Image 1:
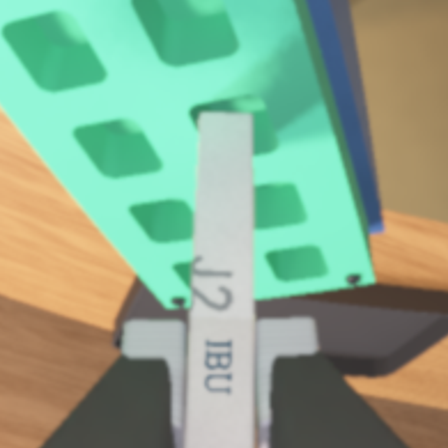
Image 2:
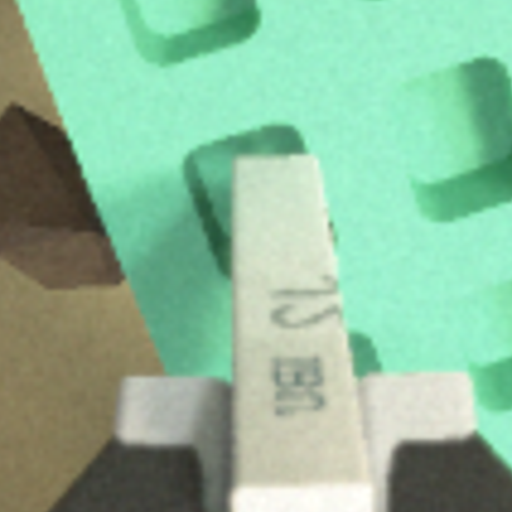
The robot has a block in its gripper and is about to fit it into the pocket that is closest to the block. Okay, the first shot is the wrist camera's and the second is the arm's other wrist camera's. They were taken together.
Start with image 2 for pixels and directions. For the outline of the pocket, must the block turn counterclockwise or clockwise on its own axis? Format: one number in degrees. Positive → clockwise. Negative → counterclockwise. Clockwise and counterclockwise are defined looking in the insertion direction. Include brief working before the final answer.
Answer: Across its leading end, its midline runs from [233, 212] to [318, 210]
Matched to the pocket, that would run from [235, 223] to [316, 199]
So it's rolled about 17° clockwise
Final answer: -17
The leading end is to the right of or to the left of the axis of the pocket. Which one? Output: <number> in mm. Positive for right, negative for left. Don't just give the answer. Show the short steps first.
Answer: Leading end at [275, 211], pocket at [260, 205]
Gap along the axis ≈ 1.6 mm
Pushed straight in, it lands at [275, 205]
Its miss has a component of 15.1 px right
Scale that way ≈ 8.24 px/mm
Offset = 15.1 / 8.24 = 1.8 mm
Final answer: +1.8
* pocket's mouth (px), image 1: [235, 129]
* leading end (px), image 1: [226, 135]
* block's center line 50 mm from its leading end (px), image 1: [221, 374]
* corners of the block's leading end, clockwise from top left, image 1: [199, 111], [252, 112], [250, 157], [201, 157]
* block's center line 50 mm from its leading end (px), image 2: [294, 448]
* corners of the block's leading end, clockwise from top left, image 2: [231, 156], [318, 154], [318, 264], [234, 266]
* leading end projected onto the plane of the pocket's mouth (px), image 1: [226, 129]
